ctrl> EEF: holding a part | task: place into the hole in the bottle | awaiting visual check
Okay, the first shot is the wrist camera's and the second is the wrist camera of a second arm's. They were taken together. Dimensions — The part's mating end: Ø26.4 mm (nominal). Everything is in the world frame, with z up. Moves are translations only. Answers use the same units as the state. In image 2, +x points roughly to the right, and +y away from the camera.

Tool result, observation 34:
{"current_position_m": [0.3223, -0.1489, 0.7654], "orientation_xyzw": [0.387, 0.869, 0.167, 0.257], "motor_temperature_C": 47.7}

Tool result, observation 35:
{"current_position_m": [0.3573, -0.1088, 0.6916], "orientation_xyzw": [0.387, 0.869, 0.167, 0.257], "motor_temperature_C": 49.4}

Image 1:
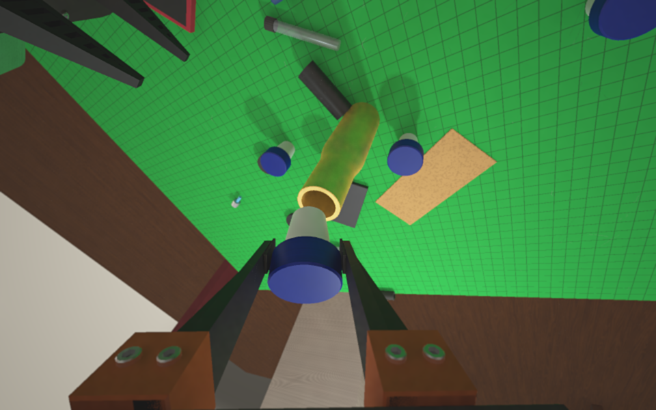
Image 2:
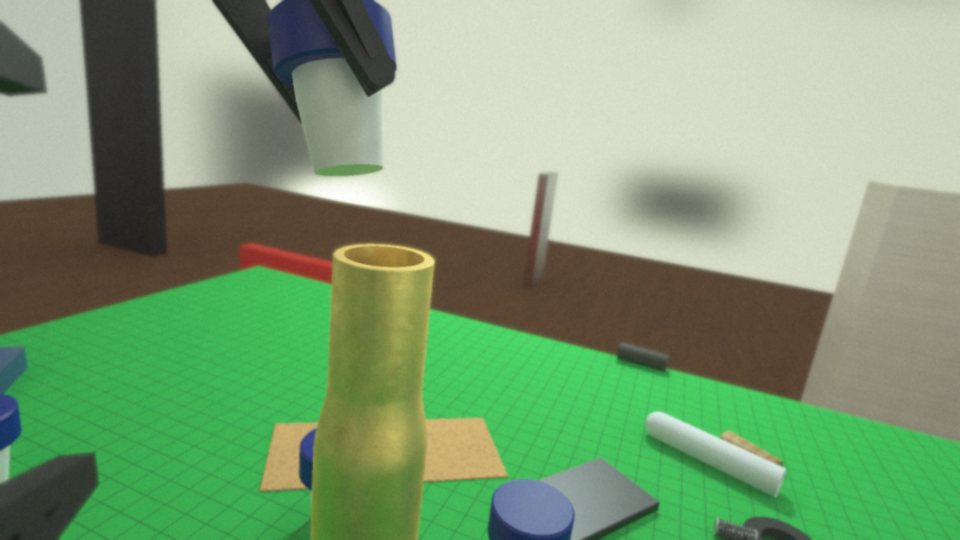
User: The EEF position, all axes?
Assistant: [0.3573, -0.1088, 0.6916]

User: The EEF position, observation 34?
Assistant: [0.3223, -0.1489, 0.7654]

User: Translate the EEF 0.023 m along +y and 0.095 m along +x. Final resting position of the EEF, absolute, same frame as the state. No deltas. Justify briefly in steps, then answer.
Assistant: Now at [0.3573, -0.1088, 0.6916]
Move by [0.0950, 0.0230, 0.0000]
x: 0.3573 + 0.0950 = 0.4523
y: -0.1088 + 0.0230 = -0.0858
z: 0.6916 + 0.0000 = 0.6916
=> [0.4523, -0.0858, 0.6916]

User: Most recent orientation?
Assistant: [0.387, 0.869, 0.167, 0.257]
